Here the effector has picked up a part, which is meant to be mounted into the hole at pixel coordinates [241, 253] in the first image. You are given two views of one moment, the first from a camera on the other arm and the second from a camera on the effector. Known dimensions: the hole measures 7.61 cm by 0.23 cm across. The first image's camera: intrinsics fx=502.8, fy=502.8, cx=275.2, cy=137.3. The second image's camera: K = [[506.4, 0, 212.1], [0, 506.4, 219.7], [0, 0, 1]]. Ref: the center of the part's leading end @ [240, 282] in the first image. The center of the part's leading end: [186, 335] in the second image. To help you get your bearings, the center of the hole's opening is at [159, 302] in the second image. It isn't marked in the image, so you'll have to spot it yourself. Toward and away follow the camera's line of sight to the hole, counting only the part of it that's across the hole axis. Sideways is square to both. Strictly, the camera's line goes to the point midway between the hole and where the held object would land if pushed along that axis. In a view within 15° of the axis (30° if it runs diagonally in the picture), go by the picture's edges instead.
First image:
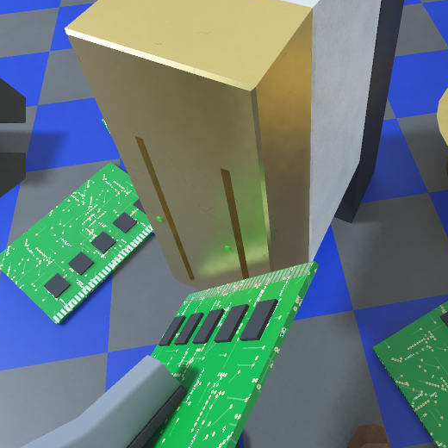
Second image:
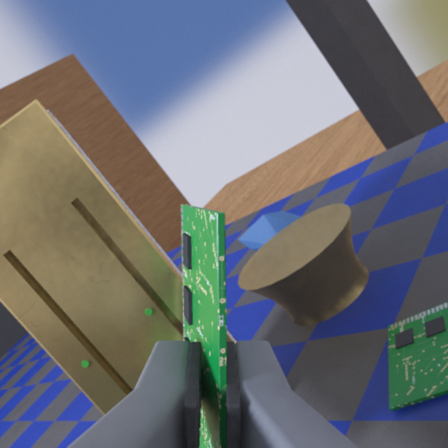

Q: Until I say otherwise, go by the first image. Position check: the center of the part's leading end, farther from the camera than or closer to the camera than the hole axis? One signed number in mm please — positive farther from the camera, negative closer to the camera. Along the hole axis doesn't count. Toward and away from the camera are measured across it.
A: 11.1

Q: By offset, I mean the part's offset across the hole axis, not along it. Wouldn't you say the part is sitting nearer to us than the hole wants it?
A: No

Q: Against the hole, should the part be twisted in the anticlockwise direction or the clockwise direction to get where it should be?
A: anticlockwise

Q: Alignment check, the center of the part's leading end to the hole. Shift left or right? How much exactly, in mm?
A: left, 3.8 mm

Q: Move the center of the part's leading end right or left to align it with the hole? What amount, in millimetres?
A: left, 3.8 mm

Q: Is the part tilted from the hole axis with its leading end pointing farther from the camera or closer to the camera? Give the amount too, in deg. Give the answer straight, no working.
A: farther, 1°

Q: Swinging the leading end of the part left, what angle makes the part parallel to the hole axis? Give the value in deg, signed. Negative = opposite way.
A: 0

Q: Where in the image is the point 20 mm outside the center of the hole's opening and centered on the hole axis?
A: [203, 319]

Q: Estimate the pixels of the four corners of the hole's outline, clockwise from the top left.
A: [220, 170], [229, 173], [255, 309], [248, 306]

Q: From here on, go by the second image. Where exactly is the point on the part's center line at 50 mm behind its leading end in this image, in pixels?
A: [220, 408]

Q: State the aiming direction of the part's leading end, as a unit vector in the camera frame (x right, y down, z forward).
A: [-0.18, -0.06, 0.98]

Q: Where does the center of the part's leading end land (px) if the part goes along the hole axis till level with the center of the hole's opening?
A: [184, 332]

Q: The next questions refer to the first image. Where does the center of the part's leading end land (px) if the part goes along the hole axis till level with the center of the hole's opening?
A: [245, 273]
